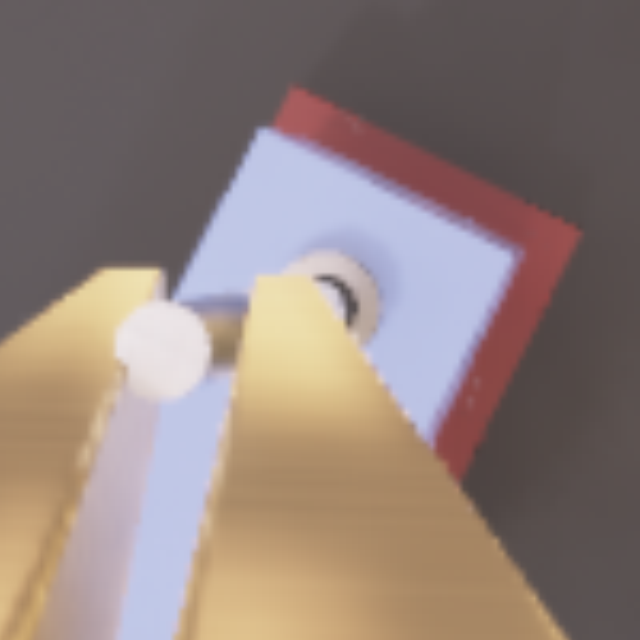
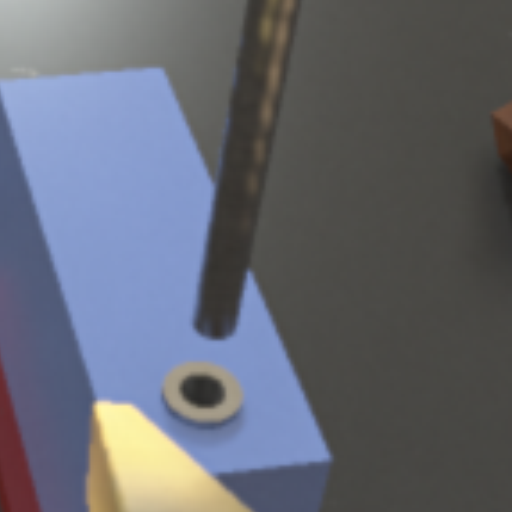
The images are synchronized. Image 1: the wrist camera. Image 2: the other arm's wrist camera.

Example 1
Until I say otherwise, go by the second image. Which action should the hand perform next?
It's lined up and straight, so push it straight in.
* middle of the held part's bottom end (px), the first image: (312, 312)
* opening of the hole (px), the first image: (325, 307)
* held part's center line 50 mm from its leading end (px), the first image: (209, 338)
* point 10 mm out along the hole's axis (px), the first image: (311, 312)
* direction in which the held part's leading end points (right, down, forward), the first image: [0.08, 0.16, 0.98]
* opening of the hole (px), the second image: (202, 390)
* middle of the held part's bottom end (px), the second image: (214, 323)
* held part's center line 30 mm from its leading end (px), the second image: (260, 72)
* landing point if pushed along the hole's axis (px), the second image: (202, 390)
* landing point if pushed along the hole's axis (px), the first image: (326, 308)
